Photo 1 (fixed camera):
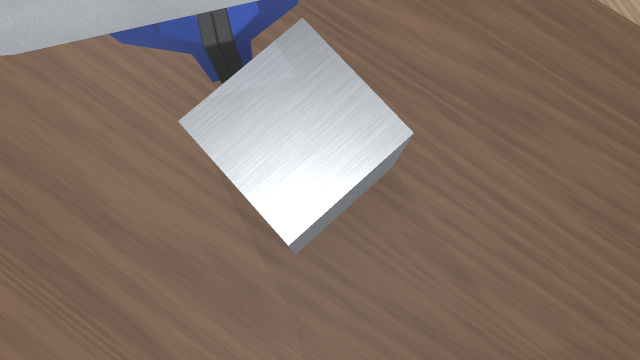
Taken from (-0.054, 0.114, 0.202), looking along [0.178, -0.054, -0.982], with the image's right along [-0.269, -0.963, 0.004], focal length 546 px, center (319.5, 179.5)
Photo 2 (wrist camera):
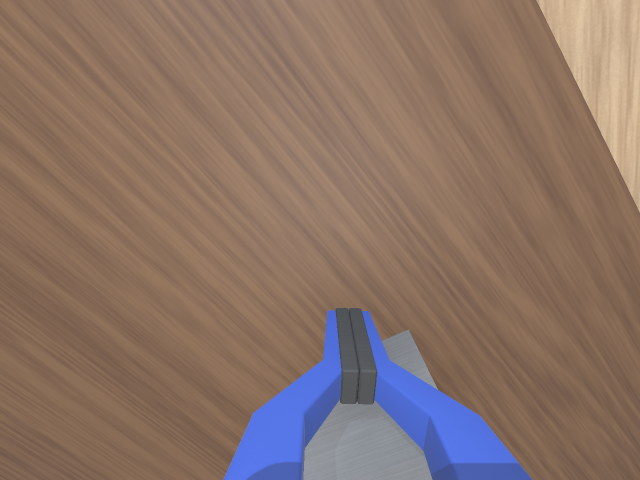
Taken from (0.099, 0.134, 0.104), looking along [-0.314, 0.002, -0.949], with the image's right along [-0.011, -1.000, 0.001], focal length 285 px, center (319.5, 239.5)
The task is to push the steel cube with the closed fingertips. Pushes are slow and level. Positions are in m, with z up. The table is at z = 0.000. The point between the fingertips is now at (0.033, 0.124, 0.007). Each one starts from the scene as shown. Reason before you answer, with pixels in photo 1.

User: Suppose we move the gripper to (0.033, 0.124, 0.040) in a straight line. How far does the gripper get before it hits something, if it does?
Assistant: Path of the gripper's tip: (230, 65) to (214, 25)
Height above the table: 0.007 m to 0.040 m
Nothing is in the way.
Answer: All the way

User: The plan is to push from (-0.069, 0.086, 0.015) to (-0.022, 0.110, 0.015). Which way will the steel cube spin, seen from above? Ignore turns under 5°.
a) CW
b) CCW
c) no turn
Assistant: Center of mass: (298, 147)
Path: (409, 306) to (304, 190)
Looking along the push, its line passes 0.008 m left of the center of mass.
Pushing on the left turns it clockwise.
Answer: a

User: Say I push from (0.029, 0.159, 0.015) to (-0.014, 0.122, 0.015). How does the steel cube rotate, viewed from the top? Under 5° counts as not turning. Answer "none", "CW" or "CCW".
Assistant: Center of mass: (298, 147)
Path: (134, 92) to (265, 179)
Looking along the push, its line passes 0.014 m right of the center of mass.
Pushing on the right turns it counterclockwise.
Answer: CCW

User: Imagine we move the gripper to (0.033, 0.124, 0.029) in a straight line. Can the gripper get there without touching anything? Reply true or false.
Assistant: Path of the gripper's tip: (230, 65) to (220, 41)
Height above the table: 0.007 m to 0.029 m
Nothing is in the way.
Answer: true
